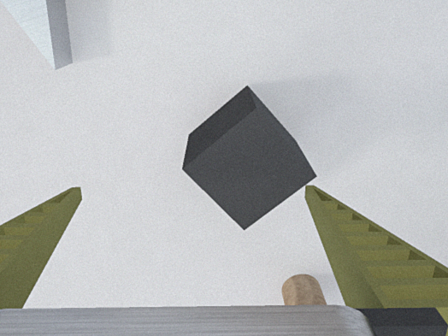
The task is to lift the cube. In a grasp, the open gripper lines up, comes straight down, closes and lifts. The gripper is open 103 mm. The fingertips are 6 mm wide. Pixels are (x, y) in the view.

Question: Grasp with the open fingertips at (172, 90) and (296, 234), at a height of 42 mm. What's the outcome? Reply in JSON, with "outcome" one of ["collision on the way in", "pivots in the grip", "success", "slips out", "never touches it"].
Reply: {"outcome": "success"}
